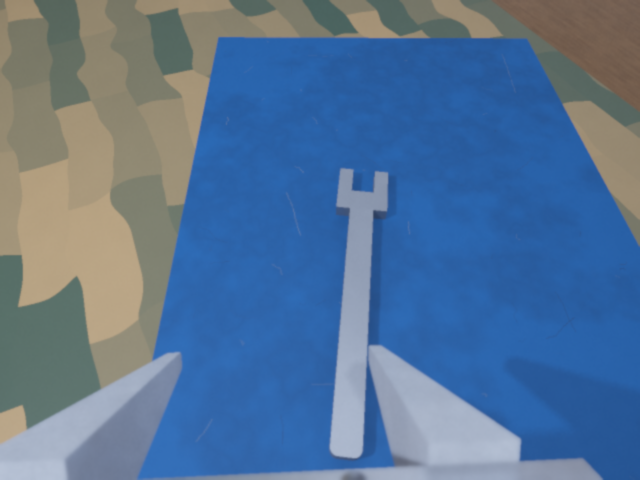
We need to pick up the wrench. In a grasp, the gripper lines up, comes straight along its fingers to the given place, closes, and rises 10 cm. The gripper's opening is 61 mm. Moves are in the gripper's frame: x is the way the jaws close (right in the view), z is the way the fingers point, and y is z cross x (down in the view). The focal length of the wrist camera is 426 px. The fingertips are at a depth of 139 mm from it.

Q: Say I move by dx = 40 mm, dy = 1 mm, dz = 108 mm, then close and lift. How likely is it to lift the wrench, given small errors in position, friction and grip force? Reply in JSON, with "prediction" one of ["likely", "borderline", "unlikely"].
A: {"prediction": "likely"}

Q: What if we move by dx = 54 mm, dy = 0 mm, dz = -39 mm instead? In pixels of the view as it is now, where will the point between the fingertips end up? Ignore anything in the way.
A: (488, 419)

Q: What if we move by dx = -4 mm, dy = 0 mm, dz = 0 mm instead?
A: (263, 356)
